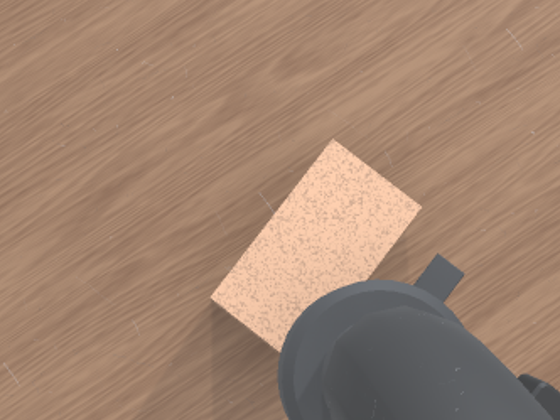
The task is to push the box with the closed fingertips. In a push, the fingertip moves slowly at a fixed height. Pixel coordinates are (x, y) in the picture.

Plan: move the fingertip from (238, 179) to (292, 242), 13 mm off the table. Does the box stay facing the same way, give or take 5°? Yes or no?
Yes
